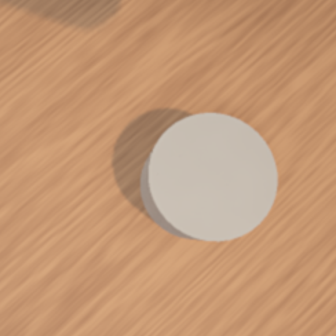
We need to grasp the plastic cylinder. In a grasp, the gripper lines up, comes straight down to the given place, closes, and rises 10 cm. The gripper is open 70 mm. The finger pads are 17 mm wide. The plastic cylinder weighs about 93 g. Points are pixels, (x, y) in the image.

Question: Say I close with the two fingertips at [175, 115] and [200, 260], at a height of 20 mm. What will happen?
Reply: It's held firmly, and lifts cleanly.
